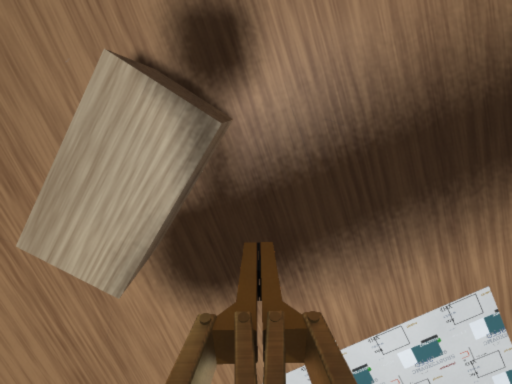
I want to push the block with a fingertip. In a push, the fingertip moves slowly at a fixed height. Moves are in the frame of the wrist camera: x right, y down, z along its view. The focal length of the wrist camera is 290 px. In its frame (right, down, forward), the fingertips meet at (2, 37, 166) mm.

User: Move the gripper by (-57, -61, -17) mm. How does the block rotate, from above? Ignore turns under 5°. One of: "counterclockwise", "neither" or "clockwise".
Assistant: counterclockwise

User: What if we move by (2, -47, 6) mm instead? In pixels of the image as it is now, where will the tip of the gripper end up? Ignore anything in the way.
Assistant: (261, 175)

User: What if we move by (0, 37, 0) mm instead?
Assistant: (258, 321)
